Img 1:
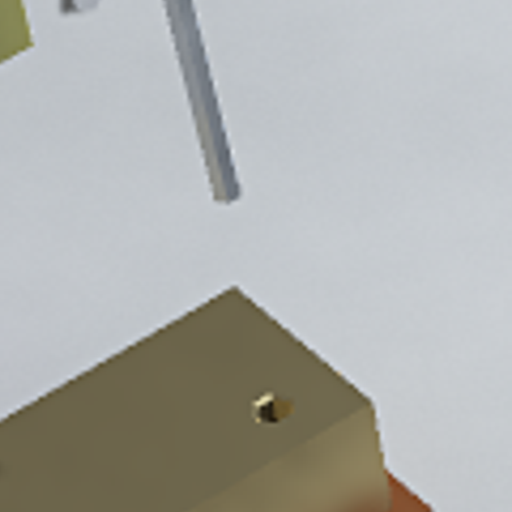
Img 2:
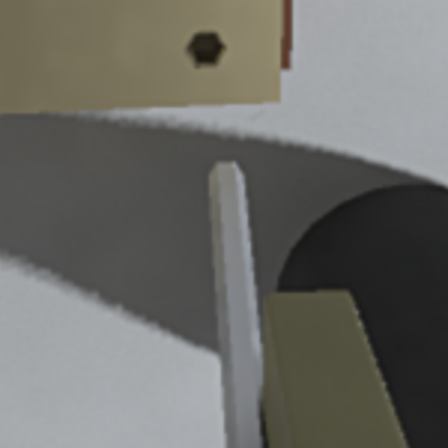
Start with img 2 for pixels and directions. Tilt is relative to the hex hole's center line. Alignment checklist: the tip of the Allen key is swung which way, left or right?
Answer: right

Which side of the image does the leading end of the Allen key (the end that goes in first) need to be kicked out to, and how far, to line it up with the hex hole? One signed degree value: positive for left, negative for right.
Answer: 2°
